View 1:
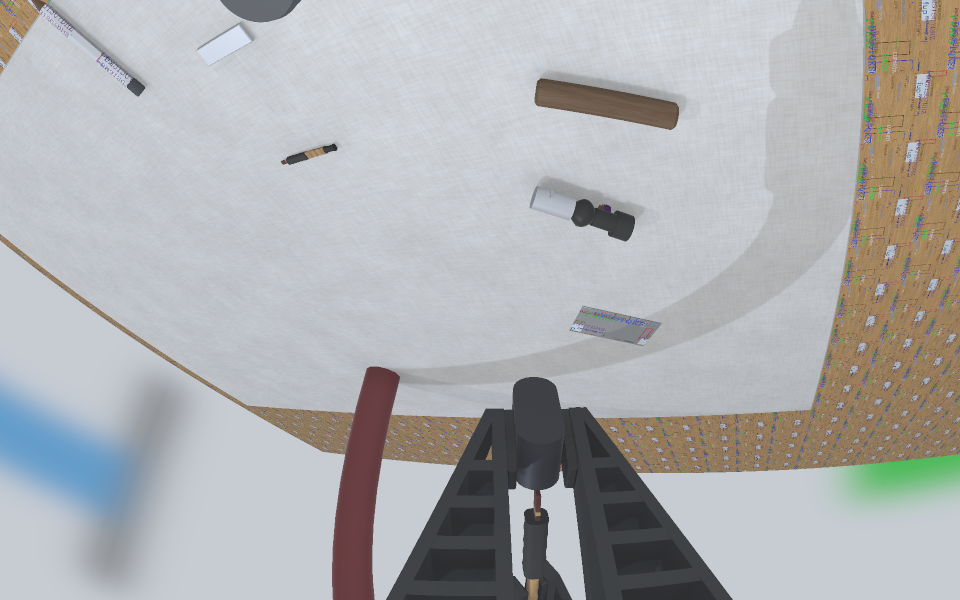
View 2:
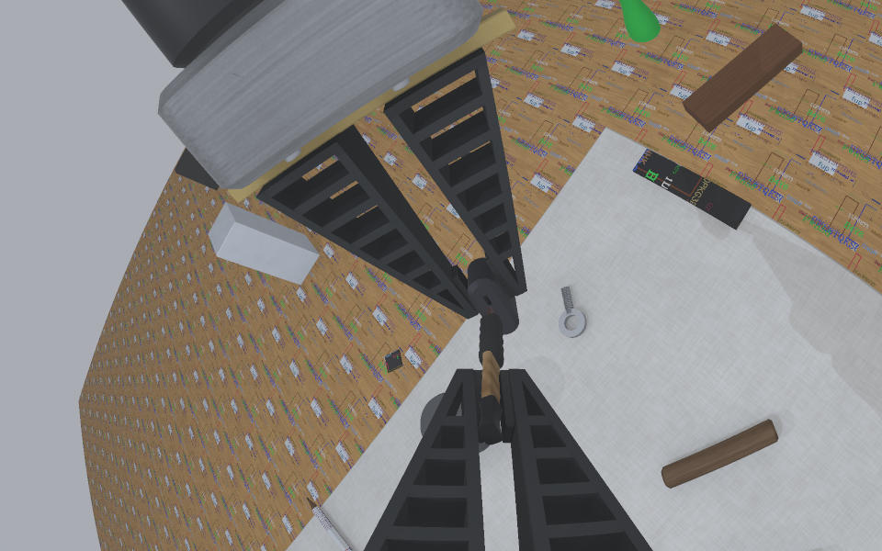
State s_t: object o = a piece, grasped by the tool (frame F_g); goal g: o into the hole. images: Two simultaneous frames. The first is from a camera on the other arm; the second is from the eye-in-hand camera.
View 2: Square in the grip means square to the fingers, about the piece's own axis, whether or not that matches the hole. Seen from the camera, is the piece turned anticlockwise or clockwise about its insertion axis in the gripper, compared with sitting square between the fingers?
Anticlockwise
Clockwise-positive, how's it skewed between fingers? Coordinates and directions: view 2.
-28.2°
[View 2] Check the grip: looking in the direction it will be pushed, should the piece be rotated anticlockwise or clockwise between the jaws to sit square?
It should be rotated clockwise between the jaws.
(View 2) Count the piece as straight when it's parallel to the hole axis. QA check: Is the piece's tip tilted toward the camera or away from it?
The tip is tilted 7.6° away from the camera.
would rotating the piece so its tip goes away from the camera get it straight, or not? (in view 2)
no
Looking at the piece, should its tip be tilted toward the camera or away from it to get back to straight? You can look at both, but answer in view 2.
toward
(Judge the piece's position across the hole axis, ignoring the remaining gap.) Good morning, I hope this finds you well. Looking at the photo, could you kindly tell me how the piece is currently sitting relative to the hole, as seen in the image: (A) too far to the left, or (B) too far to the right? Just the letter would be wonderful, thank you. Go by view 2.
B
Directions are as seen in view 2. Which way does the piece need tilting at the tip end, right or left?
Left
